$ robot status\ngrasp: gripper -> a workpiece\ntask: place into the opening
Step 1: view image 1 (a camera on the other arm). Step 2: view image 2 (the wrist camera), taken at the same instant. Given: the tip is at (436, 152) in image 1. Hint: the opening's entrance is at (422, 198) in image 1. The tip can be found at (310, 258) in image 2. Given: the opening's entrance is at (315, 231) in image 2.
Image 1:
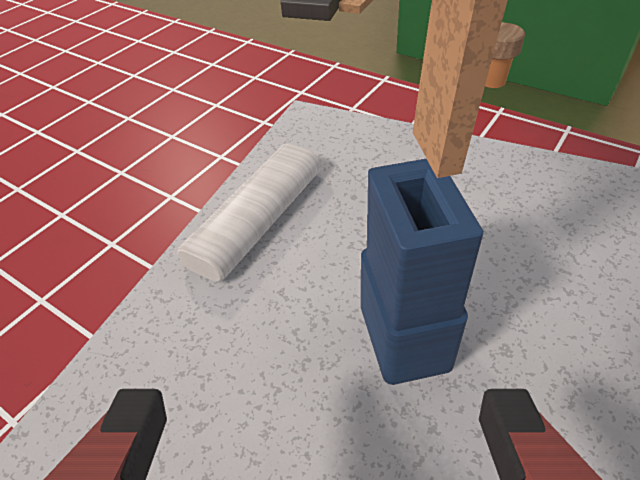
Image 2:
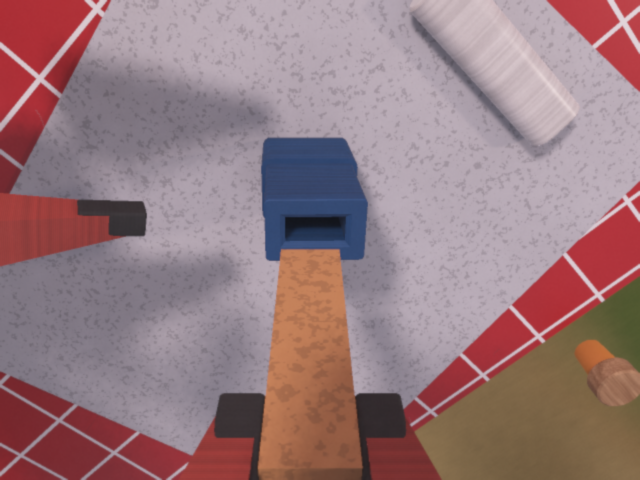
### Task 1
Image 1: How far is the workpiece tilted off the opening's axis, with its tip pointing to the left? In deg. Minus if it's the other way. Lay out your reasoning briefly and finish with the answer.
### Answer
Tip at (436, 152)
30 mm back along its center line: (458, 39)
If it were straight, that would be at (452, 36)
The difference has a component of 6.5 px to the right
At about 4.93 px/mm, that's 6.5 / 4.93 = 1.3 mm
Its back end leans asin(1.3 / 30) = 2° that way, so its tip points to the left
Answer: 2
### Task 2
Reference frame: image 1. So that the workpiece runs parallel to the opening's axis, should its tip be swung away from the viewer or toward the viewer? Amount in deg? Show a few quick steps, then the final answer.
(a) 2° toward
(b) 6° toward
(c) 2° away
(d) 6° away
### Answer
If it were straight, the workpiece would be seen about 53° from end-on
It's seen about 51° from end-on
Its back end leans 53 - 51 = 2° toward the viewer, so its tip points away from the viewer
Answer: a
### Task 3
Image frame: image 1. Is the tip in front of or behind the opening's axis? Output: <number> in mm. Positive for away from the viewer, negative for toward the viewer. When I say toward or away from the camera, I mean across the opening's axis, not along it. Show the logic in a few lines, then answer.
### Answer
Image 1: tip at (436, 152), opening at (422, 198)
Image 2: tip at (310, 258), opening at (315, 231)
Let g be the gap along the axis, d the offset away from image 1's camera, and s the offset to the right in image 1
s ≈ 2.0 mm
In image 1 it looks 11.8 mm out along the axis: 0.75 g + 0.67 d - 0.01 s = 11.8
In image 2 it looks -3.1 mm across the axis (right is positive): 0.83 d - 0.56 s = -3.1
Solving: g = 17.9 mm, d = -2.4 mm
Answer: -2.4
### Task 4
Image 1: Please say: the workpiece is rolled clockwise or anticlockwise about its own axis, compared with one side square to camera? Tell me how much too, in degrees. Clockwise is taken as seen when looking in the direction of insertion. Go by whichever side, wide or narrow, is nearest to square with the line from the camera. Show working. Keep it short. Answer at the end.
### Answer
Across its tip, its midline runs from (424, 154) to (447, 150)
Square to the camera, that would run from (423, 150) to (448, 154)
So it's rolled about 28° anticlockwise
Answer: 28° anticlockwise
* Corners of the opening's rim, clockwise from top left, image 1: (395, 178), (425, 172), (451, 220), (418, 226)
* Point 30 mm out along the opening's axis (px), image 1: (433, 105)
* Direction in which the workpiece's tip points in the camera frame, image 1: [0.02, 0.64, 0.77]
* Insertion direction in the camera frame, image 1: [0.05, 0.68, 0.73]
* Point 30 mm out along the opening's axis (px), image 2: (322, 275)
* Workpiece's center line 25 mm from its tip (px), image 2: (310, 304)
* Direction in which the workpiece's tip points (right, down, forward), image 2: [0.00, -0.46, 0.89]
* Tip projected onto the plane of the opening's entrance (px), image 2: (307, 233)
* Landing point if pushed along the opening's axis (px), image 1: (428, 204)
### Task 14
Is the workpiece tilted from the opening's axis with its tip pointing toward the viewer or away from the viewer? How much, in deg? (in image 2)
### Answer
1° toward
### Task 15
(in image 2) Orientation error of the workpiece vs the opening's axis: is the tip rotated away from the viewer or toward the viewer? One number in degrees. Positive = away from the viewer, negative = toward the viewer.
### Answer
-1
